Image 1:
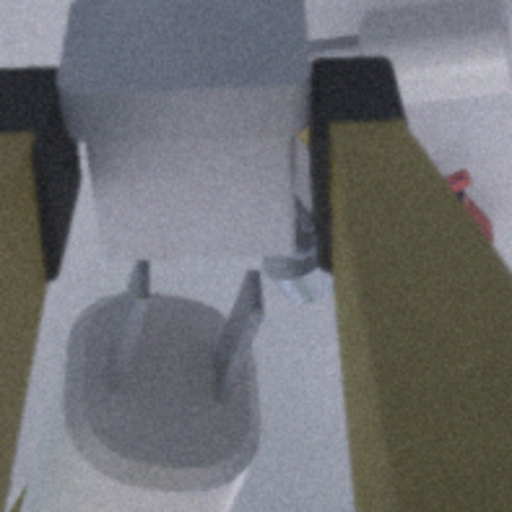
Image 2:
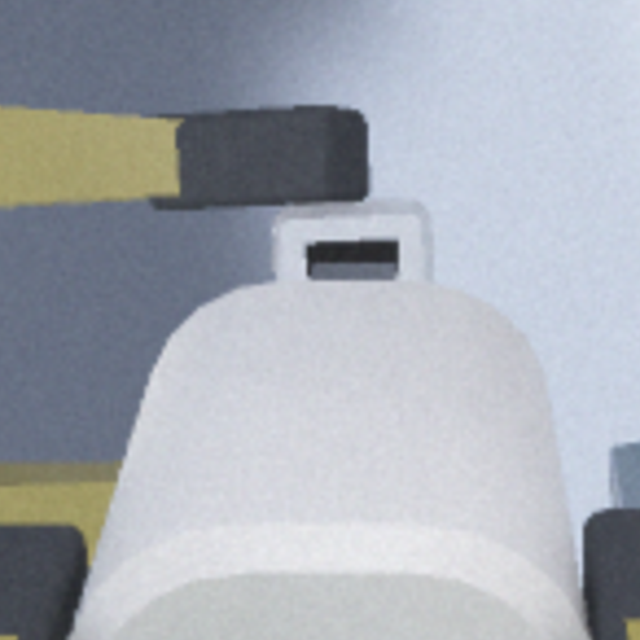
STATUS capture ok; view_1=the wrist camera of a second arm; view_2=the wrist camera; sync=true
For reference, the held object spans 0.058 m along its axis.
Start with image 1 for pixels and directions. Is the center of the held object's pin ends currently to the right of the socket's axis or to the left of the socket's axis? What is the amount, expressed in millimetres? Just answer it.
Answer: Left, 0.5 mm
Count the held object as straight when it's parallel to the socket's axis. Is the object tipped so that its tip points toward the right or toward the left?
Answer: Its tip points toward the right.
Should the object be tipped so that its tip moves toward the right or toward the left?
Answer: Its tip should move toward the left.
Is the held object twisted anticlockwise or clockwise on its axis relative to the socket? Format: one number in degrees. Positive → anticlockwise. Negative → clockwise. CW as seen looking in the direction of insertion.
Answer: -3
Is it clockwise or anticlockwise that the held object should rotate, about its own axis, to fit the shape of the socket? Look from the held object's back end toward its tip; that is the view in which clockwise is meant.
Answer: Anticlockwise
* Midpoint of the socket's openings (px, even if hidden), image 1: (200, 215)
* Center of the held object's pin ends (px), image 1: (201, 281)
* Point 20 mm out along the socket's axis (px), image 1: (210, 335)
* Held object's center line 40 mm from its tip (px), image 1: (126, 484)
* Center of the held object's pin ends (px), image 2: (356, 348)
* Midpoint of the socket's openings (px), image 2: (356, 335)
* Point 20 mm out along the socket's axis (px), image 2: (355, 349)
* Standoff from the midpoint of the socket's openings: 10.5 mm
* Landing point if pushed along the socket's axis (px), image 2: (356, 341)
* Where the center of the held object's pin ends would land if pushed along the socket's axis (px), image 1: (195, 216)
